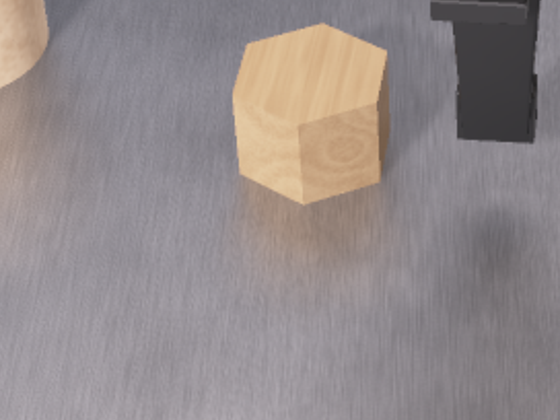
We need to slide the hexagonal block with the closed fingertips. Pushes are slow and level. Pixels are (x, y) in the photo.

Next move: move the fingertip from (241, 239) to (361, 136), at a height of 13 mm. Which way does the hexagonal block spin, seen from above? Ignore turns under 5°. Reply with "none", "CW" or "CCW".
CCW
